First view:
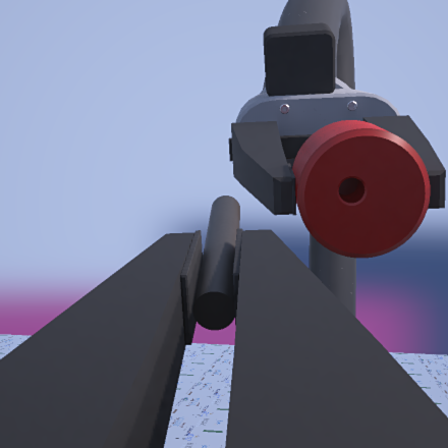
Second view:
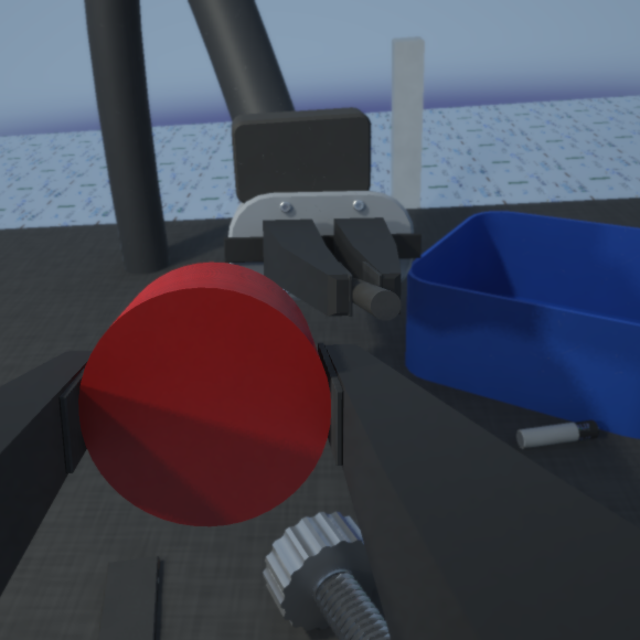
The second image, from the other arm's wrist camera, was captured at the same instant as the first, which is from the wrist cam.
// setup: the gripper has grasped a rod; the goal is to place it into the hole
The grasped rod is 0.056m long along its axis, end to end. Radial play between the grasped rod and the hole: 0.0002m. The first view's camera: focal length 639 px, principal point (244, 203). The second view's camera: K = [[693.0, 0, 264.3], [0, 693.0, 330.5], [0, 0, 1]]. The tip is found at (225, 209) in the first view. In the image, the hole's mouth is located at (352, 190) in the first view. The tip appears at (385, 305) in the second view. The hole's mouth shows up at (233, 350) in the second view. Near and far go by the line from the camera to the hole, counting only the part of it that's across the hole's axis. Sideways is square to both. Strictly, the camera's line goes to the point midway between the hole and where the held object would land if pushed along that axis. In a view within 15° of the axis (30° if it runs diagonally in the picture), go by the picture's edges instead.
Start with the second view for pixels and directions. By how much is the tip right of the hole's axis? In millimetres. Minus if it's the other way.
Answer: 35.3
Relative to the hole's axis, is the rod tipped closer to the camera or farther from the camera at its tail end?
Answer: Farther
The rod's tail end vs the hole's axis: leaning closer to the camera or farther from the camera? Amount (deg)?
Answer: 5.3° farther
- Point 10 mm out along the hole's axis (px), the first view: (357, 197)
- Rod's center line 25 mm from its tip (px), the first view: (221, 245)
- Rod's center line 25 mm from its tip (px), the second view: (369, 297)
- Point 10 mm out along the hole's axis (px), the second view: (234, 339)
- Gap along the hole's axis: 30.0 mm
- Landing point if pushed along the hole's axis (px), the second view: (413, 334)
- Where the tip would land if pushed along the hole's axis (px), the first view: (229, 187)
